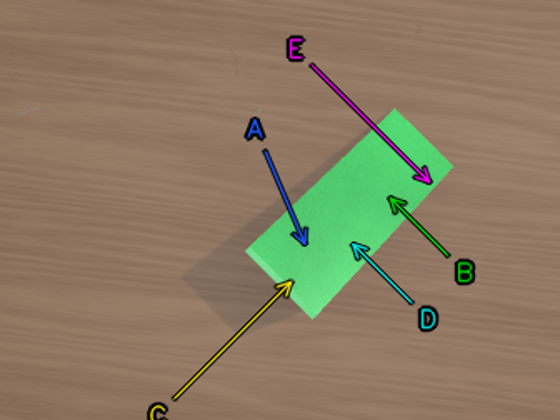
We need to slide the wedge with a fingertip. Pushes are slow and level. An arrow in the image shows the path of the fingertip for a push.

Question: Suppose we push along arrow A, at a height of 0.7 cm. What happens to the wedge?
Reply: It slides, and turns counterclockwise by about 25° (seen from above).
